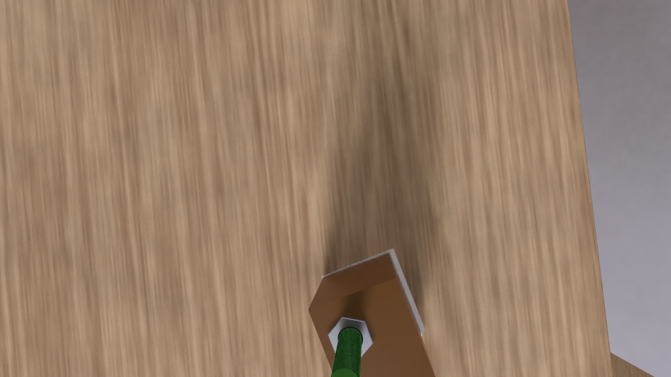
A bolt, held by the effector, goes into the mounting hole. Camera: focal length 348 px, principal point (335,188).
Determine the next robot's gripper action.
It's lined up and straight, so guide it straight in.

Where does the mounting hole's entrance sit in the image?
(350,339)

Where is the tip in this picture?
(350,338)

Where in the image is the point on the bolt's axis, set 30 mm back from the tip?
(346,370)

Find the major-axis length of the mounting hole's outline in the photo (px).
26 px

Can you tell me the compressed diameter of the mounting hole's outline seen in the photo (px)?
25 px

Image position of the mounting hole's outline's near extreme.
(351,326)

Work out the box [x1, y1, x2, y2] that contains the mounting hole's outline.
[337, 326, 363, 351]

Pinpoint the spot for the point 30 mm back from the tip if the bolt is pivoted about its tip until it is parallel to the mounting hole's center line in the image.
(346,371)

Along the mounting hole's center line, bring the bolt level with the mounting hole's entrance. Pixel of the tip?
(350,338)
